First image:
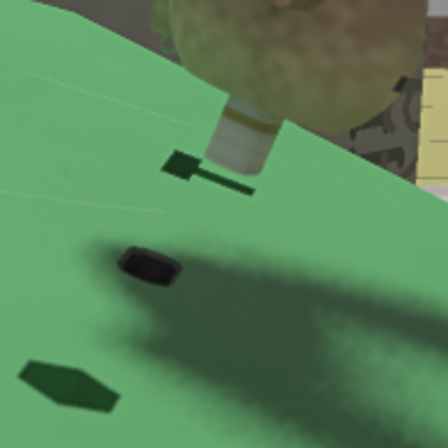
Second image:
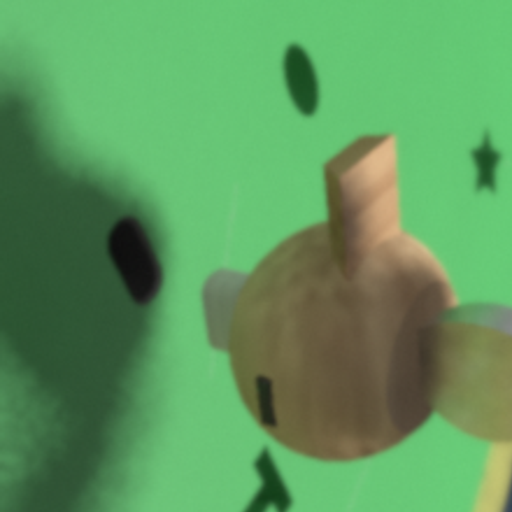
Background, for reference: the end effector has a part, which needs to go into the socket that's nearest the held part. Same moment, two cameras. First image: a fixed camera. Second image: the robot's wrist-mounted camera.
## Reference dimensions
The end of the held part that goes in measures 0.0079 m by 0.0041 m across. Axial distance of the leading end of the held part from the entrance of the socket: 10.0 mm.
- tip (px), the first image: (231, 166)
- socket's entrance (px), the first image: (150, 266)
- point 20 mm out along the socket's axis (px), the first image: (229, 42)
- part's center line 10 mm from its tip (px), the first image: (280, 53)
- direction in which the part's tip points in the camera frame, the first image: [-0.38, 0.87, 0.31]
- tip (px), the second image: (217, 308)
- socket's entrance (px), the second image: (136, 260)
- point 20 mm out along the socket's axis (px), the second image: (324, 269)
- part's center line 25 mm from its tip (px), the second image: (470, 368)
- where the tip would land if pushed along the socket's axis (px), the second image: (124, 303)
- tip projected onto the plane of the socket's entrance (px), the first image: (192, 273)
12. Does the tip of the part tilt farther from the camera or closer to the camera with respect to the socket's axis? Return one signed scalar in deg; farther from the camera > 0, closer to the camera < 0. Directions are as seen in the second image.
-4
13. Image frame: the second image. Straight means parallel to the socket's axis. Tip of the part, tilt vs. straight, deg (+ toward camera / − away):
4°
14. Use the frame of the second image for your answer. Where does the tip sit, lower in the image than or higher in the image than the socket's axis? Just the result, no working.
lower
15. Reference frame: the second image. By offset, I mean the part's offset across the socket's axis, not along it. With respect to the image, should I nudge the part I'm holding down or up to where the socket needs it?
up
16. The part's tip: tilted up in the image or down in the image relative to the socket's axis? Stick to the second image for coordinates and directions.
up
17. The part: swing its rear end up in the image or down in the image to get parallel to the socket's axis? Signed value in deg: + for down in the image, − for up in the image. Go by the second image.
-9
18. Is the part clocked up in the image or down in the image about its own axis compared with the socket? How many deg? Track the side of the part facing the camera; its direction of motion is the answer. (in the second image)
up, 10°
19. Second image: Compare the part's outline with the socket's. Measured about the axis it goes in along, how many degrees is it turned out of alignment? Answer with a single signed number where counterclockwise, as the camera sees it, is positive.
-10 degrees
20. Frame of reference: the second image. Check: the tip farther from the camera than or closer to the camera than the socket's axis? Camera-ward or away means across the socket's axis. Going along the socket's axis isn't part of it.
closer
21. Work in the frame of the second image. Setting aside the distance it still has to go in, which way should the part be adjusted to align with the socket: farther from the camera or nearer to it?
Farther
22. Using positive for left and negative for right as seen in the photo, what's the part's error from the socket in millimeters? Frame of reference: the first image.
-3.7 mm
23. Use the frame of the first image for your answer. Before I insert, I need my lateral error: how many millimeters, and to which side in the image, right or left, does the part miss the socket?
3.7 mm, right
